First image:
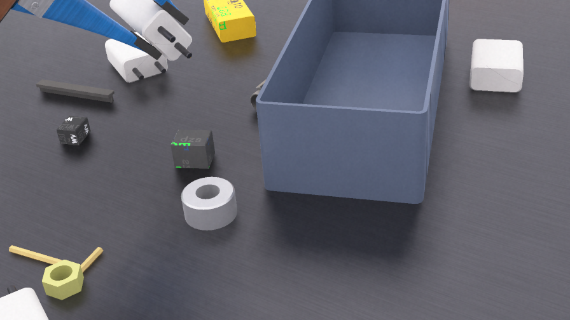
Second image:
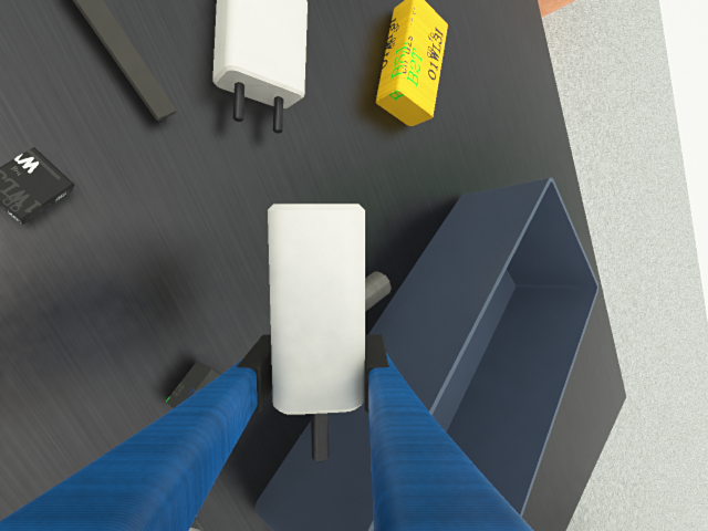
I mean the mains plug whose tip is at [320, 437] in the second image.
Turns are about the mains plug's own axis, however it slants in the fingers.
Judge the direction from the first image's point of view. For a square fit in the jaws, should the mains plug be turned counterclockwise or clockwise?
Counterclockwise
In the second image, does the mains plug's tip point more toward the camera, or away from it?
Away
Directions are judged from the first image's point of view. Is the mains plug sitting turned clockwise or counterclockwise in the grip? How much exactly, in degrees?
Clockwise, 6 degrees
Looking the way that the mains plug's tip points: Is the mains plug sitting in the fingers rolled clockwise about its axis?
No
